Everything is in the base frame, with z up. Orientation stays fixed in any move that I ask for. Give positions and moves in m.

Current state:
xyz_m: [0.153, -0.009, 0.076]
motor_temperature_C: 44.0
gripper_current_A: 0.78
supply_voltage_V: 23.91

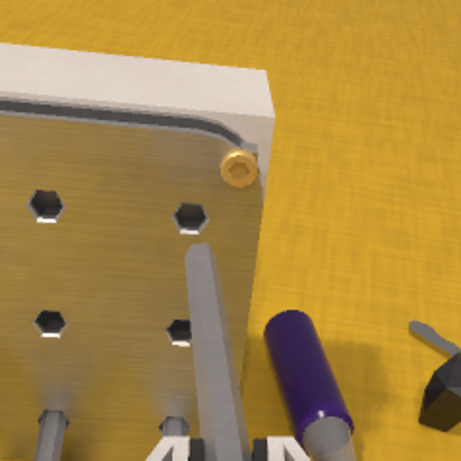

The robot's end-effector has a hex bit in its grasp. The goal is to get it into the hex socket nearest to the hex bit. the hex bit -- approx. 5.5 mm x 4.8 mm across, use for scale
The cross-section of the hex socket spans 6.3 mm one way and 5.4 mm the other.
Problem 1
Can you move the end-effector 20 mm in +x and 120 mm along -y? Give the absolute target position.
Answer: [0.173, -0.129, 0.076]
